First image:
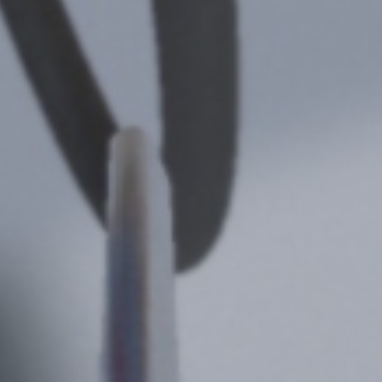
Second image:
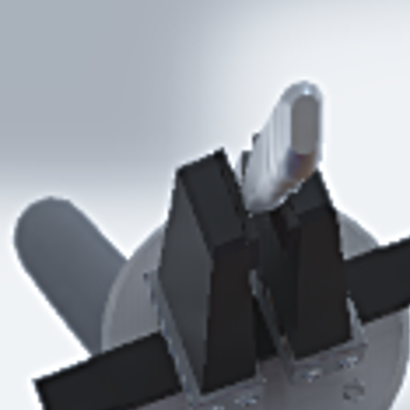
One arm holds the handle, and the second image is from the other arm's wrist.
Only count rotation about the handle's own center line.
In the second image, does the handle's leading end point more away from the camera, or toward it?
Toward
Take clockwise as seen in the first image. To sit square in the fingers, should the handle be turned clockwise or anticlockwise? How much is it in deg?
Clockwise, 20.7 degrees
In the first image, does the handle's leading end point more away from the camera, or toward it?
Away
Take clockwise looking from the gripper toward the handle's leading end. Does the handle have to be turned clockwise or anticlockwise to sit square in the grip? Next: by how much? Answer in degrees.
Clockwise, 20.7 degrees
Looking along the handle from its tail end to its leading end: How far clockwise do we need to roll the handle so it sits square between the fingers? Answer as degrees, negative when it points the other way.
20.7
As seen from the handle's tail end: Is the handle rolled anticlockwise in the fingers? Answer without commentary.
Yes
